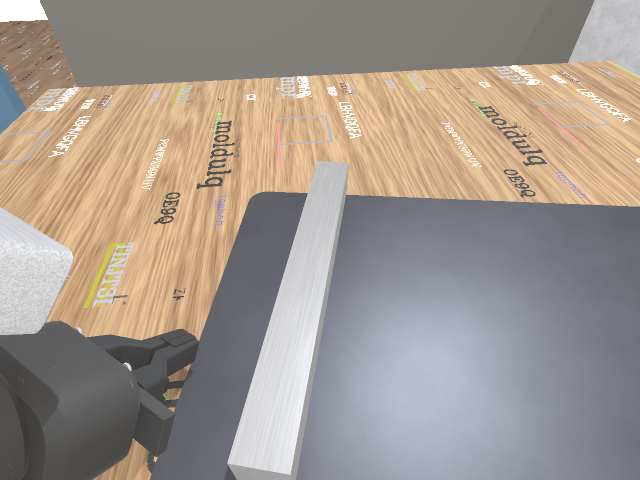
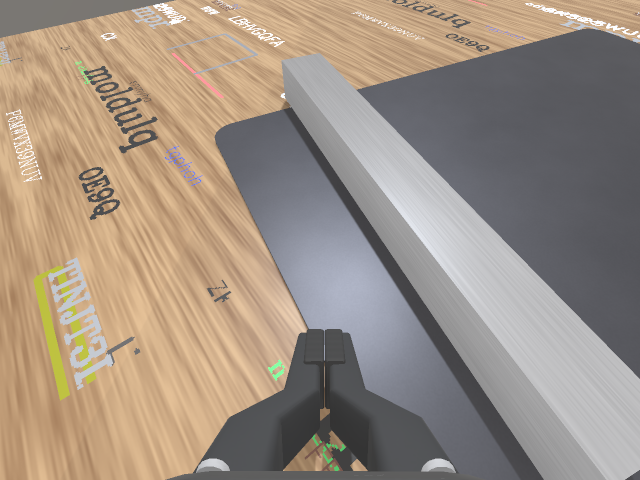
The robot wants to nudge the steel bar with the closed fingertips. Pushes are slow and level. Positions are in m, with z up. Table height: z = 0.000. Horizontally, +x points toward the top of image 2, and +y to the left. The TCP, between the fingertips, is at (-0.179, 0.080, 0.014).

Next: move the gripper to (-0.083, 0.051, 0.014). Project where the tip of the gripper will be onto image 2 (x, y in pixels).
(378, 165)

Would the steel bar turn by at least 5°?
No.
